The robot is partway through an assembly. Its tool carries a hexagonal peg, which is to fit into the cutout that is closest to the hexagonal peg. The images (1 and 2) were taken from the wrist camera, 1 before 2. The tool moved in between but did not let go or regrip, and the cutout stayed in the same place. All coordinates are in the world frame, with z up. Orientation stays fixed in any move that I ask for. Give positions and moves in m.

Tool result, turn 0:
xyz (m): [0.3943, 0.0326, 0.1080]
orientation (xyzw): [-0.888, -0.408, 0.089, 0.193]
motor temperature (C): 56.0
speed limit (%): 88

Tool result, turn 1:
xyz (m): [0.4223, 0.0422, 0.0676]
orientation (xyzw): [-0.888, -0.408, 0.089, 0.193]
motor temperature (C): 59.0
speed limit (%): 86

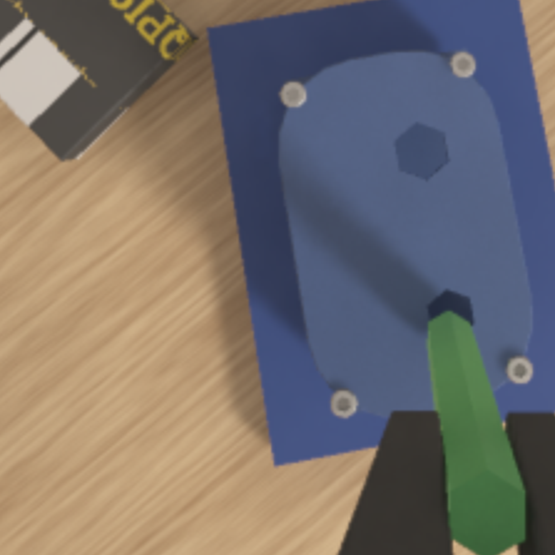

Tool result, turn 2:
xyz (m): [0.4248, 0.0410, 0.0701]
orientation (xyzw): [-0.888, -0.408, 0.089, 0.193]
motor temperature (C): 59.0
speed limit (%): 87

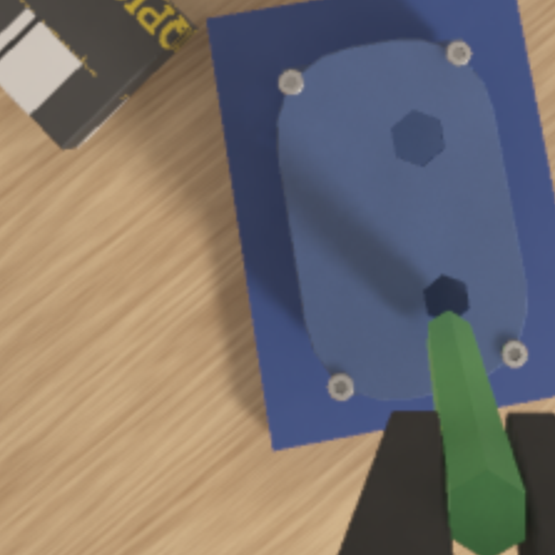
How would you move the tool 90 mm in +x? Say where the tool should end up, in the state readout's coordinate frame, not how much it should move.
[0.5148, 0.0410, 0.0701]
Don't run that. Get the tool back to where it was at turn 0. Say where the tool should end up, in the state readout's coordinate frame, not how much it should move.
[0.3943, 0.0326, 0.1080]
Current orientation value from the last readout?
[-0.888, -0.408, 0.089, 0.193]
